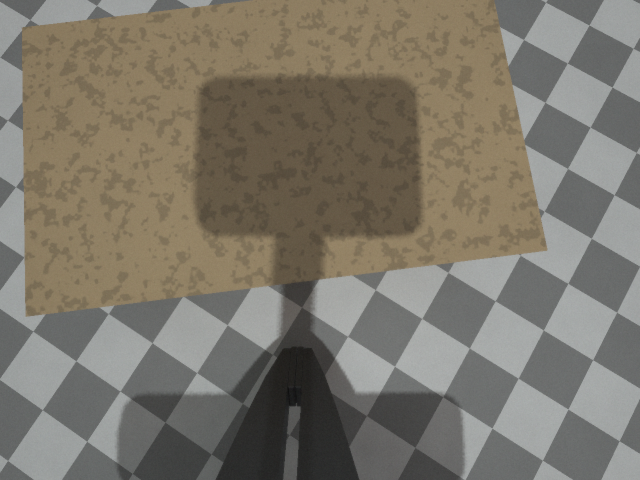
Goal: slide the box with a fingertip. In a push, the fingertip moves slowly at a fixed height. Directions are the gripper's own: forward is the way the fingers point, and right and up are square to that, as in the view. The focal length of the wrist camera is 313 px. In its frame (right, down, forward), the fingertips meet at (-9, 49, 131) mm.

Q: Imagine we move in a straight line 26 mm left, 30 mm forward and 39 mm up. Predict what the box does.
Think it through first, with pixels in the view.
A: The push goes from (298, 355) to (239, 239).
In the view, it goes mostly up.
The center of mass is at (282, 165). Projected to the push's height, it's at (287, 179).
The push's line passes left of the center of mass.
Pushing up, left of the center of mass, turns it clockwise.
Answer: It slides, and turns clockwise by about 15° (seen from above).
